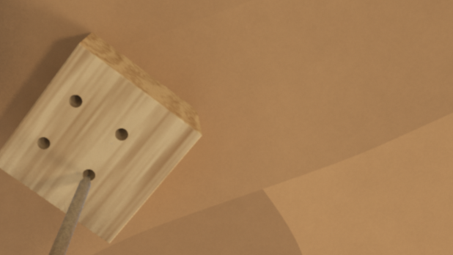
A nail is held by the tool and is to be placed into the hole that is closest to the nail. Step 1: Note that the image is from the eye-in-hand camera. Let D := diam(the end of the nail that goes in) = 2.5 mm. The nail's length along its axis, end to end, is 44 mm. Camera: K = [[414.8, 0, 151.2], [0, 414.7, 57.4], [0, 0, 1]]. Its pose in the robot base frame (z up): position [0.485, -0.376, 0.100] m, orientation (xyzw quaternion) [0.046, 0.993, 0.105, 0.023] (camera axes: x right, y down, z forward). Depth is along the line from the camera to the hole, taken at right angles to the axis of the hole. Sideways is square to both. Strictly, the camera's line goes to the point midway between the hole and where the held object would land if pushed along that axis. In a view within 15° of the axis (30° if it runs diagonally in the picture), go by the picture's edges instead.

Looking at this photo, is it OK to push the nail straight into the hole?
Yes. It's lined up and straight, so push it straight in.

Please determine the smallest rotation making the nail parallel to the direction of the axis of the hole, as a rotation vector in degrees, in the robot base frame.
[0, -1, 0]

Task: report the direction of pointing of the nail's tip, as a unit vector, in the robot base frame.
[-0.01, 0.00, -1.00]

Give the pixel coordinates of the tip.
x=88, y=175

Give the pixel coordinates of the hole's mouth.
x=88, y=175

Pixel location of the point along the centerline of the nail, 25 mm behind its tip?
x=58, y=250

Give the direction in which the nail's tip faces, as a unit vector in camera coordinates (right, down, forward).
[0.05, -0.21, 0.98]

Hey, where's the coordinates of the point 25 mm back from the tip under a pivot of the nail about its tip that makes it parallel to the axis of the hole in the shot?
x=60, y=250

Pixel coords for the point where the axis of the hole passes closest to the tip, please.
x=88, y=175
